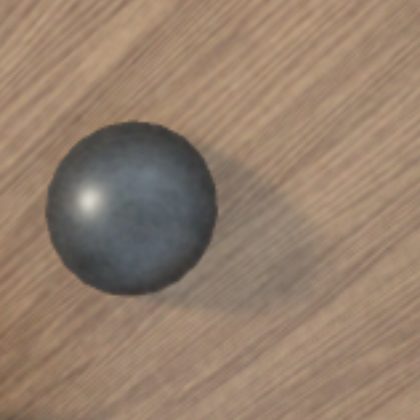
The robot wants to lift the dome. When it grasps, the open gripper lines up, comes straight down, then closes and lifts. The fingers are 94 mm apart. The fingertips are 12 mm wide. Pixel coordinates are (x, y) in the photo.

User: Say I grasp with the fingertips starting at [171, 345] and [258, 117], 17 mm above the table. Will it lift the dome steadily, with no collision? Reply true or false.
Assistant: false
